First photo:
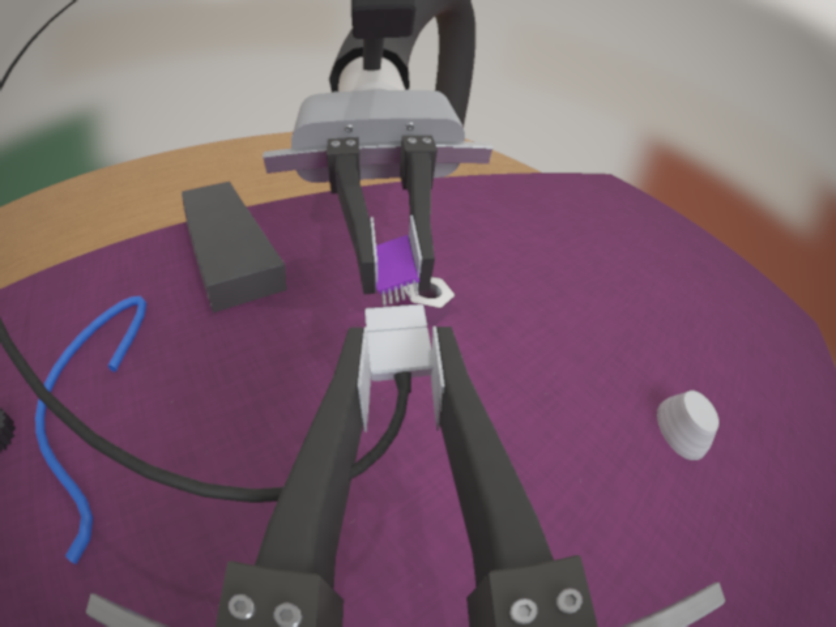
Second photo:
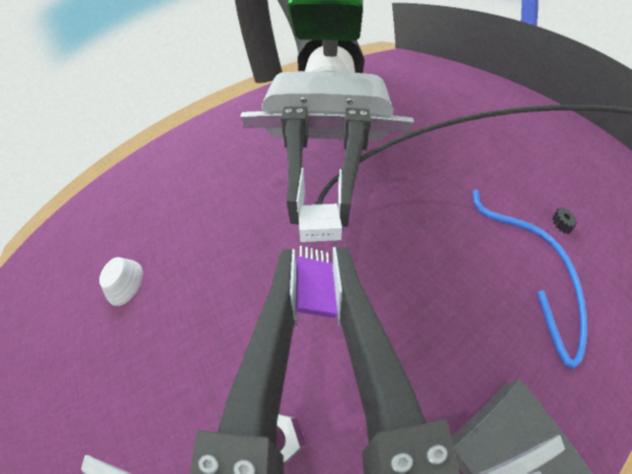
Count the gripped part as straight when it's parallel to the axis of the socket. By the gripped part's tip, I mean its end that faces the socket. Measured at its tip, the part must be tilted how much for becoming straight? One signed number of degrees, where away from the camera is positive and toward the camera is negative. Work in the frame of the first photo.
+6°
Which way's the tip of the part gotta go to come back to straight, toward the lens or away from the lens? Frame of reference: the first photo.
Away
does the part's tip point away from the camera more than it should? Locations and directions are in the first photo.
no
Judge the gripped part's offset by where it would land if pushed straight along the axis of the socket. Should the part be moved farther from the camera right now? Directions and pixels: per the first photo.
No
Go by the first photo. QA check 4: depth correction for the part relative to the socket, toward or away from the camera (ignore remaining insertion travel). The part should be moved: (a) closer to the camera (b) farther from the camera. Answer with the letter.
a
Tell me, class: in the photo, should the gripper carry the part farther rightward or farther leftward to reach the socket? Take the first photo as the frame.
It should carry it farther leftward.
